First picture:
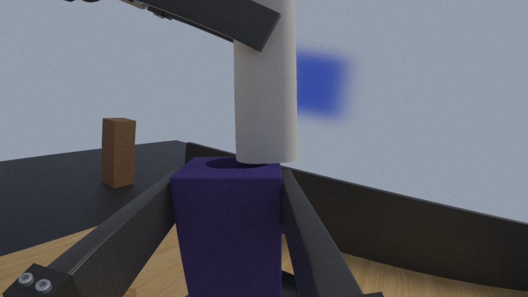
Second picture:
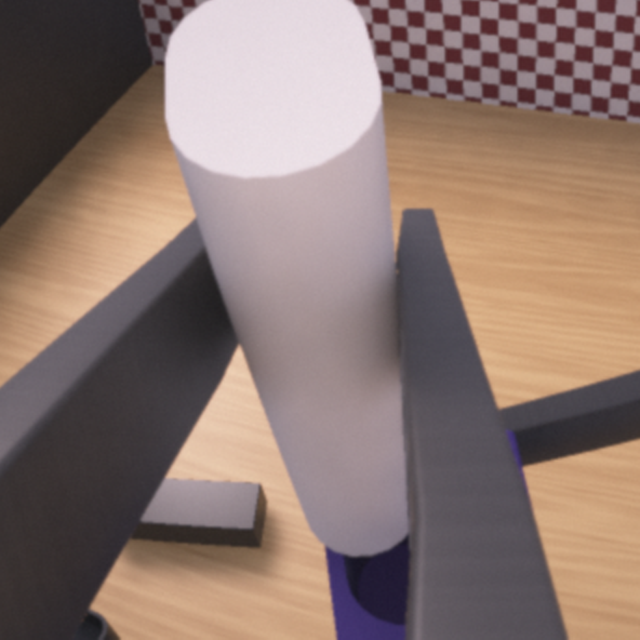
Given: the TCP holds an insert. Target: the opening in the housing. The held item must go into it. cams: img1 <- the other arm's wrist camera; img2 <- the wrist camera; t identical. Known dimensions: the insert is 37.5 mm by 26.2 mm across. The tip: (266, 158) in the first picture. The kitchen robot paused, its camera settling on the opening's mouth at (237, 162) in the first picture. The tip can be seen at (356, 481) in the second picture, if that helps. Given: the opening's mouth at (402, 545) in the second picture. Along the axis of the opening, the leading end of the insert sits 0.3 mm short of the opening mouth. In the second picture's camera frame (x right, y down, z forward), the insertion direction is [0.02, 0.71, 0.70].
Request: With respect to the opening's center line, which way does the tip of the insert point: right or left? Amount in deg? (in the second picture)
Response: right, 1°
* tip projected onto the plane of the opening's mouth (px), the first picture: (266, 159)
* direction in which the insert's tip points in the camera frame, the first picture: [0.02, 0.99, 0.17]
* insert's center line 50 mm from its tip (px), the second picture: (331, 374)
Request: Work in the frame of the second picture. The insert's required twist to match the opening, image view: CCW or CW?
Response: CW
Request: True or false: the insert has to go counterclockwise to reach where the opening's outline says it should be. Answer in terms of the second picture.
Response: False.
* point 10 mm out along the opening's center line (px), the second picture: (400, 529)
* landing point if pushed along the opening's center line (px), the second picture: (356, 482)
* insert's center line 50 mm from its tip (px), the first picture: (265, 76)
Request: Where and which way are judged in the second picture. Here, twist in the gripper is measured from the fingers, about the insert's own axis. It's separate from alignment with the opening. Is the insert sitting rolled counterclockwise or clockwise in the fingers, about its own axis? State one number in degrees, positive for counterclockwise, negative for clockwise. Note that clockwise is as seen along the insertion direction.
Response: 13
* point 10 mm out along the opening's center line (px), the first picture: (236, 146)
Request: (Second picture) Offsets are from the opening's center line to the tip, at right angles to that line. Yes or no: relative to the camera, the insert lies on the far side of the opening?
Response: Yes
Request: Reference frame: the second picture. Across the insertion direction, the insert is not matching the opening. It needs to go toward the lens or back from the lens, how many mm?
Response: Toward the lens, 17.3 mm.
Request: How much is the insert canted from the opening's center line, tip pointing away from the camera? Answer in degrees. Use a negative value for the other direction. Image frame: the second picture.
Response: 0
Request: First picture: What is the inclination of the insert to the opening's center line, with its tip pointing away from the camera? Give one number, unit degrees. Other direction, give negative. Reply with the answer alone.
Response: -1
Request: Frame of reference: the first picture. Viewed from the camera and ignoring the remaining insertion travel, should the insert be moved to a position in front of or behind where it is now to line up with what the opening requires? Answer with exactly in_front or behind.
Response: in_front
